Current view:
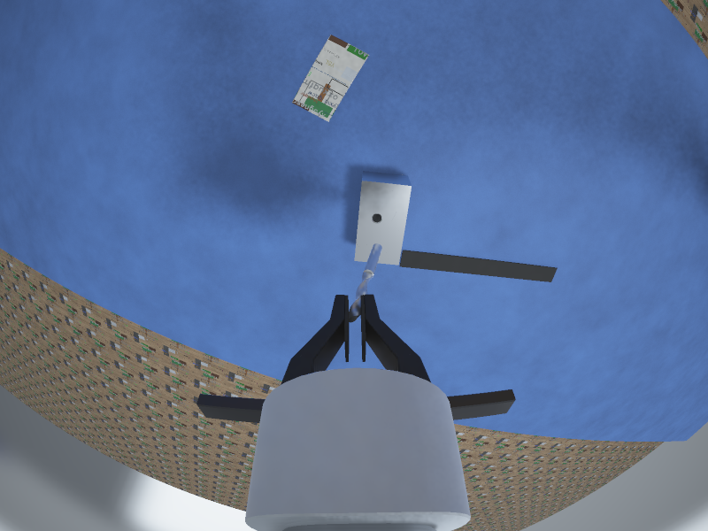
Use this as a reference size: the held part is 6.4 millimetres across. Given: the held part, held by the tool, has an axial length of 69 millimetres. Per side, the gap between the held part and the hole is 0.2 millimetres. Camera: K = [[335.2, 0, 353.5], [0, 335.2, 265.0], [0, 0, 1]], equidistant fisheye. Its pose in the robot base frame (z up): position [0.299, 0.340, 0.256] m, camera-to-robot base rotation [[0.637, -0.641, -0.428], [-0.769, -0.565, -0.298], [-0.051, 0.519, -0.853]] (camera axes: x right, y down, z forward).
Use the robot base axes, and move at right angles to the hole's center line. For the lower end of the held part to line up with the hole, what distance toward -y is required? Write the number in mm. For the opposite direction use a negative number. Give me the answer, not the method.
-3.3
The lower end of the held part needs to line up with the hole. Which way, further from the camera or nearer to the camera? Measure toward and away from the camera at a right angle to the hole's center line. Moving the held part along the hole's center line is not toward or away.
nearer
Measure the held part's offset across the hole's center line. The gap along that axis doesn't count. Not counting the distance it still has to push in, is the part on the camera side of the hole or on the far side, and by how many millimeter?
On the far side, 5.0 mm.
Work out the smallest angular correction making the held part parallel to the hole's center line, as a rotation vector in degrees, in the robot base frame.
[6, 10, 0]
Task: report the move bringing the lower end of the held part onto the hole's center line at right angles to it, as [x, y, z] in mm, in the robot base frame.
[3.8, 3.3, 0.0]
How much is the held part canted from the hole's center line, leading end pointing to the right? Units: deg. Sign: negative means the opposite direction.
11
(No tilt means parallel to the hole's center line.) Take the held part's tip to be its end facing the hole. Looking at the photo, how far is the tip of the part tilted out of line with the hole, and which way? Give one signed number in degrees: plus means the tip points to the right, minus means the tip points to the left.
11°
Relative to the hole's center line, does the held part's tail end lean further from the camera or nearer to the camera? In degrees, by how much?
3° further
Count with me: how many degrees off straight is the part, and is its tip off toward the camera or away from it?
3 degrees, toward the camera.
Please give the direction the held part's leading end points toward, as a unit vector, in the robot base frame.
[0.17, -0.10, -0.98]
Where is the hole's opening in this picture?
(377, 218)
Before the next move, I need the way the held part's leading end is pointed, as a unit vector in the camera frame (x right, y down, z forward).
[0.23, -0.56, 0.80]
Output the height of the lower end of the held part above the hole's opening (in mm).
35.7
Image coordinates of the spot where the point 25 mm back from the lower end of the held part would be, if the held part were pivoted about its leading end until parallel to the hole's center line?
(377, 267)
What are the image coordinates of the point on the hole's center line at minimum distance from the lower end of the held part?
(377, 240)
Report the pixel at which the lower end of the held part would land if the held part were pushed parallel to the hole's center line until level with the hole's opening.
(377, 224)
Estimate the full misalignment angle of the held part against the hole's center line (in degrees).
11
